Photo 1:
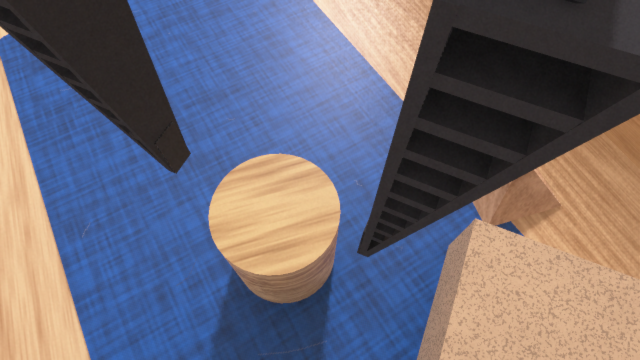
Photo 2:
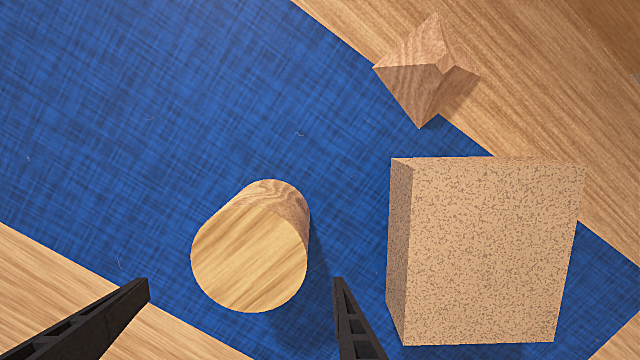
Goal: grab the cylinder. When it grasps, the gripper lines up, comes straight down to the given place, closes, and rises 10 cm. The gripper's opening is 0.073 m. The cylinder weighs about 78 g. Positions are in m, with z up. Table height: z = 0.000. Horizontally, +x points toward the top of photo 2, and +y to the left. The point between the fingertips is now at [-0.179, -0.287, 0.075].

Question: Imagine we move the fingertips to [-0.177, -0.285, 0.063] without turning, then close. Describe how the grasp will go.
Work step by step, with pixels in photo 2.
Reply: Open fingertips: [160, 267] and [326, 266]
Their height above the table: 0.063 m
Way in: clear.
Between the pads: nothing. They close 0.004 m short of it.
Answer: The fingers miss it, and close on air.

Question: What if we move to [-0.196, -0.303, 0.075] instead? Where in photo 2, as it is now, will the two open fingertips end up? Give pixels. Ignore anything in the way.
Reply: [195, 323] and [371, 322]

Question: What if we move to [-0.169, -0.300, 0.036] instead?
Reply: [216, 227] and [352, 227]

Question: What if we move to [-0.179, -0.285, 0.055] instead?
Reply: [172, 262] and [326, 262]

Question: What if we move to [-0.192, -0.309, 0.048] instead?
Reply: [229, 278] and [372, 278]
